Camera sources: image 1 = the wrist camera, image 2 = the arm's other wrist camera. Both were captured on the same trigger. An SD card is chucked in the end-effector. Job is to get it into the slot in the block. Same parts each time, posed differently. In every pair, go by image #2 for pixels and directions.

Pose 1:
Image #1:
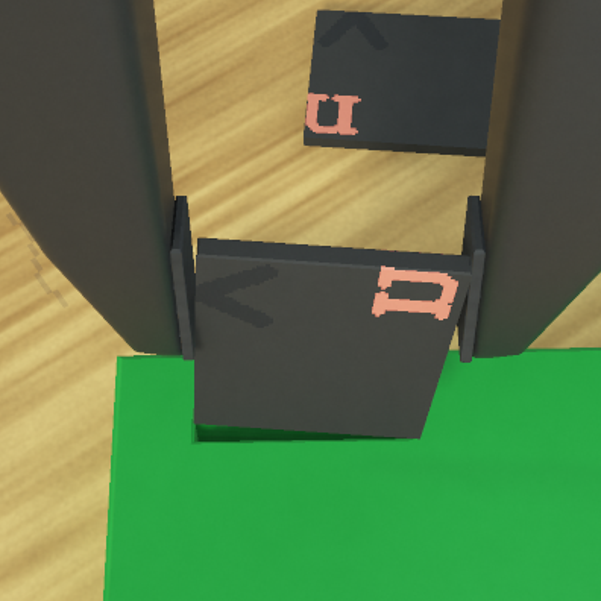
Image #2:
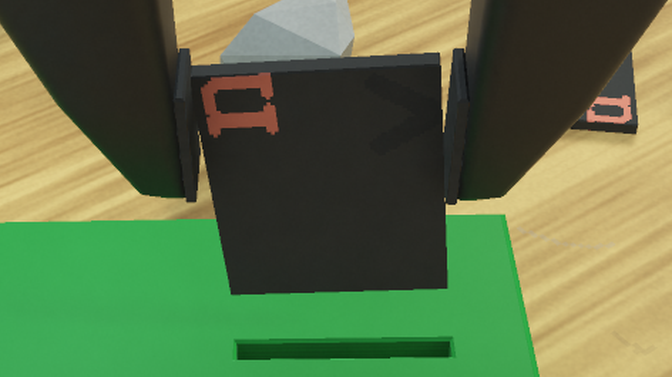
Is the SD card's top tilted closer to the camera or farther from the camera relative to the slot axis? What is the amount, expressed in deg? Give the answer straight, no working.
4 deg closer
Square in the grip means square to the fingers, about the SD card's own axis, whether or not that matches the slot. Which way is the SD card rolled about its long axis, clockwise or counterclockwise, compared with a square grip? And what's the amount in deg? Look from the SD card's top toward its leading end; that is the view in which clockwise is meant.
1 deg clockwise
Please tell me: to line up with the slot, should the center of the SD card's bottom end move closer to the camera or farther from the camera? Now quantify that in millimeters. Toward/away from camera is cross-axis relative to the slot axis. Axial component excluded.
2.5 mm closer
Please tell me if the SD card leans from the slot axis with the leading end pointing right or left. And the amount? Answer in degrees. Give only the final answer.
5 deg right
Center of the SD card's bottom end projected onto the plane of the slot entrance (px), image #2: (338, 331)

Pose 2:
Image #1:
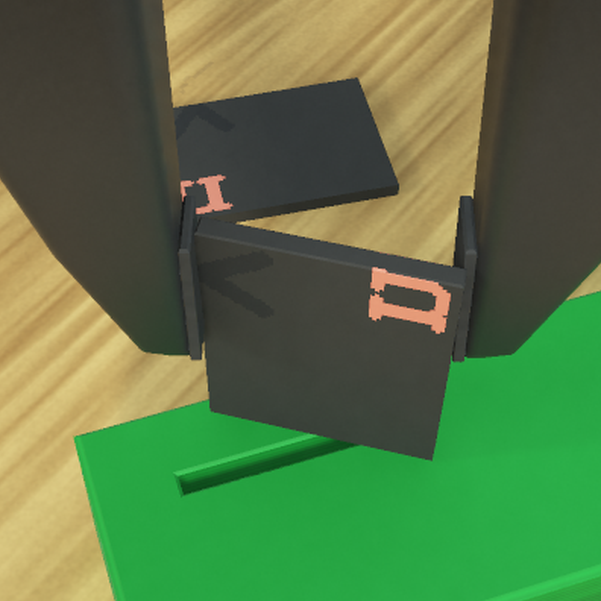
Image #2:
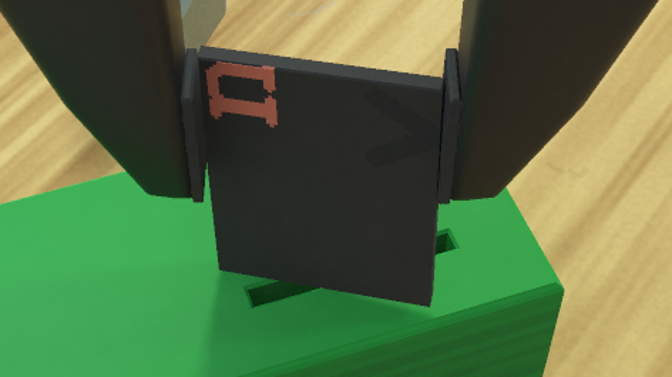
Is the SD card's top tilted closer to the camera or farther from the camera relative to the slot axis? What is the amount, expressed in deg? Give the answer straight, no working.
6 deg farther
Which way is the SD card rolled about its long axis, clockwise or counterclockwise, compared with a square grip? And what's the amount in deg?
13 deg clockwise
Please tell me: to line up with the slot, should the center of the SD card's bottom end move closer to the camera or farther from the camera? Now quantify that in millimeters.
2.6 mm farther
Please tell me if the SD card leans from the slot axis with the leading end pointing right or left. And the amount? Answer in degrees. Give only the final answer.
1 deg right
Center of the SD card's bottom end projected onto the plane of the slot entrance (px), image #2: (324, 285)

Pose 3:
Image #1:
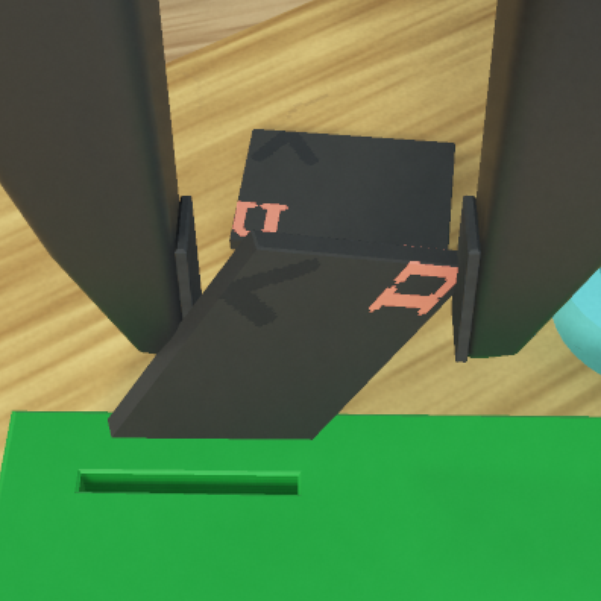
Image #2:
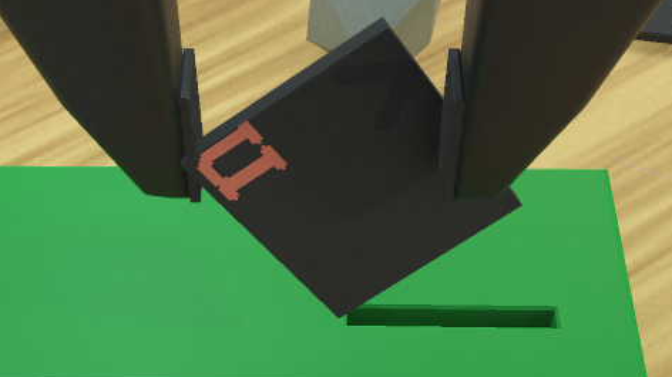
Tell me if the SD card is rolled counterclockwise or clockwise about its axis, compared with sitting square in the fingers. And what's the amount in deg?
19 deg counterclockwise
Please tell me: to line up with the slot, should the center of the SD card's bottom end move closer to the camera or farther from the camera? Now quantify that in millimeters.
0.1 mm closer
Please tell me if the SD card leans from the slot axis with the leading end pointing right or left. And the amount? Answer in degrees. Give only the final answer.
29 deg right
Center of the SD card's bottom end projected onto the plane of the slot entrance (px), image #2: (420, 311)

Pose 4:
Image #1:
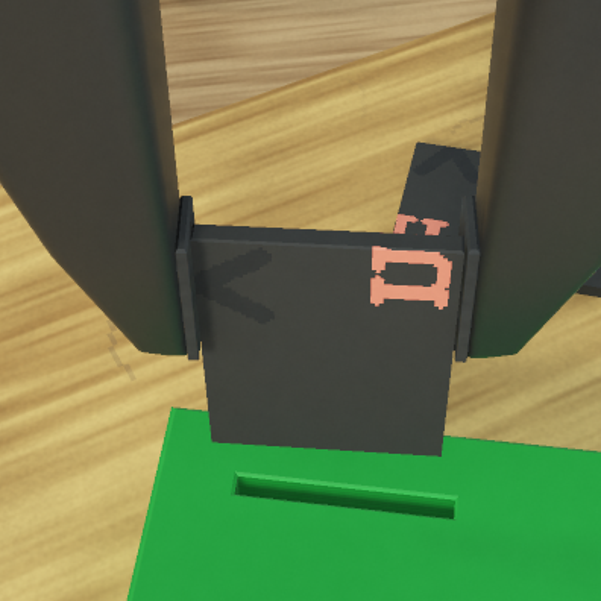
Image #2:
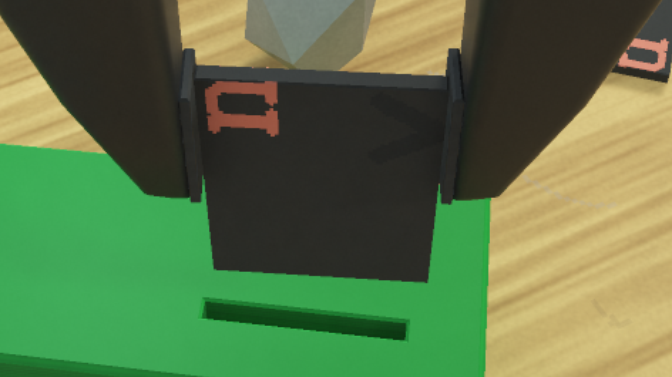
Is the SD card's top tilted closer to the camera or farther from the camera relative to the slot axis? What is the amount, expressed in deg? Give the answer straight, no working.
0 deg
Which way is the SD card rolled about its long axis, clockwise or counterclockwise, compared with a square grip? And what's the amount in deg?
3 deg clockwise
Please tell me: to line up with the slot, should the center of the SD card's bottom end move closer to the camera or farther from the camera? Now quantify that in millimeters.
0.0 mm
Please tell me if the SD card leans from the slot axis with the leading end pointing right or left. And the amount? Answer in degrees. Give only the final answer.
0 deg
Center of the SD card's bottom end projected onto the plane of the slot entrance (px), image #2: (320, 319)

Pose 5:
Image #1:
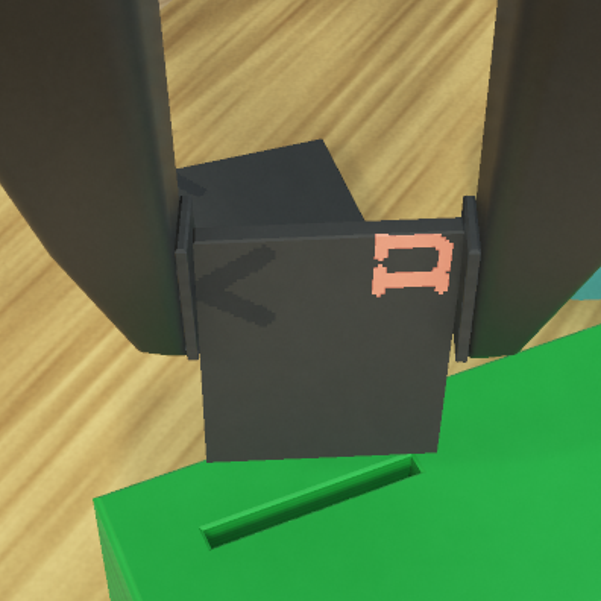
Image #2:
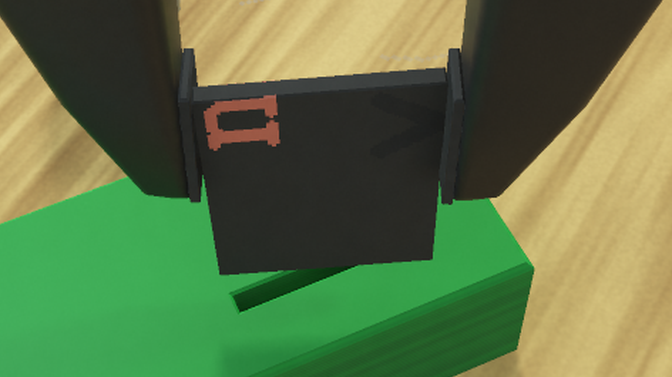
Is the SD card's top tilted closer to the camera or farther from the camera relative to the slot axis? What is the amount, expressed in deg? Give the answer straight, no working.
0 deg
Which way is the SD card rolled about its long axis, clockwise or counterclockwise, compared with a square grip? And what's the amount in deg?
5 deg counterclockwise
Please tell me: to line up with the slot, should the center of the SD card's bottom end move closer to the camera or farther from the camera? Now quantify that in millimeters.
2.5 mm farther
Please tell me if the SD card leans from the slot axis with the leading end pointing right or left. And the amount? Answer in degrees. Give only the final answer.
0 deg
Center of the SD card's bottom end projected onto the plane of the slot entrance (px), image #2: (325, 283)
